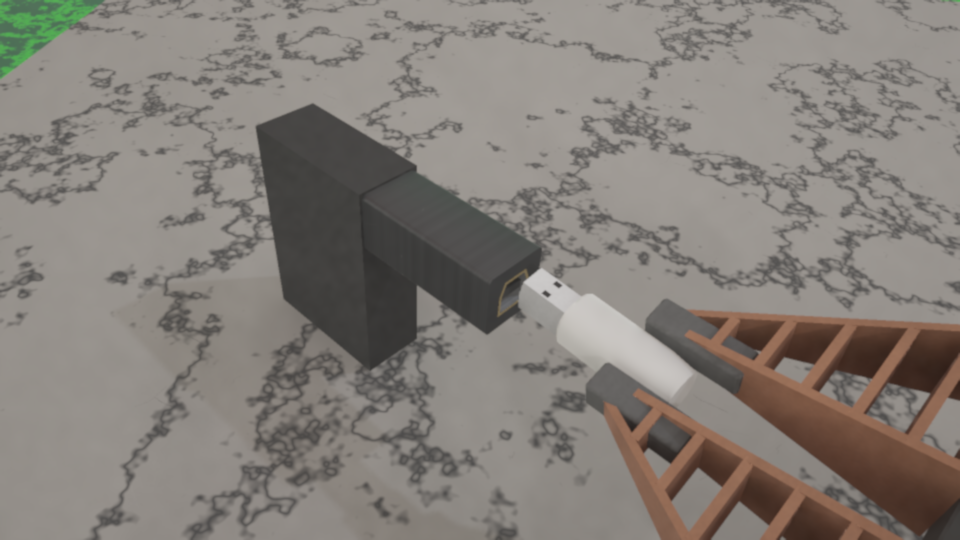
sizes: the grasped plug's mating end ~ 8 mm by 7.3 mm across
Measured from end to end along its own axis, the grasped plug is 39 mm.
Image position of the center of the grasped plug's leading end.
(530, 285)

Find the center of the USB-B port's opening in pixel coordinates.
(513, 291)

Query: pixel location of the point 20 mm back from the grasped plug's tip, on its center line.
(603, 339)

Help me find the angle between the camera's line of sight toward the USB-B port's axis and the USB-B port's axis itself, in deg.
64

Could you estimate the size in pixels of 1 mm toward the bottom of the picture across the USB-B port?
4.5

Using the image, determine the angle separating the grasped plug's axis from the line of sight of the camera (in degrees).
66

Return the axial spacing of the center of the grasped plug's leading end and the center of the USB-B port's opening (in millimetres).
4.3

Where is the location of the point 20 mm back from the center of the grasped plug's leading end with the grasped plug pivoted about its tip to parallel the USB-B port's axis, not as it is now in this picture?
(606, 334)

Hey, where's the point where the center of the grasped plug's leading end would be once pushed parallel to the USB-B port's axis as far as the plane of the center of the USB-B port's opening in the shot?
(515, 275)

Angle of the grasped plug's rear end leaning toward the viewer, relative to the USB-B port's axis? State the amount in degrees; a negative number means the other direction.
-1

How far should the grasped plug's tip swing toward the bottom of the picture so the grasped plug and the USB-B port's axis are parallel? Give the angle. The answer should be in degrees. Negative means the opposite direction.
3

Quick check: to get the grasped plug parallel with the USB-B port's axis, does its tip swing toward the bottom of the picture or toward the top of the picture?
down

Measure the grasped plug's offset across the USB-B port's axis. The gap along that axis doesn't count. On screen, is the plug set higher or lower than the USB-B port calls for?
higher

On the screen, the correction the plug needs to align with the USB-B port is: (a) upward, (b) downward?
(b) downward

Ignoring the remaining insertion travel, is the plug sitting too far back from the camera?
No.

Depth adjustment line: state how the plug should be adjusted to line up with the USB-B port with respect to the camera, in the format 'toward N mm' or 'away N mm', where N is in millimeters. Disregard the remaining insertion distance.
away 3.4 mm

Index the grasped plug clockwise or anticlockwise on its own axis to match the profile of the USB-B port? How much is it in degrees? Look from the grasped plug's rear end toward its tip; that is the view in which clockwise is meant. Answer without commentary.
8 degrees clockwise

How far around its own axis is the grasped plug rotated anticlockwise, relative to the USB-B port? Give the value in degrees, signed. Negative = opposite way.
8
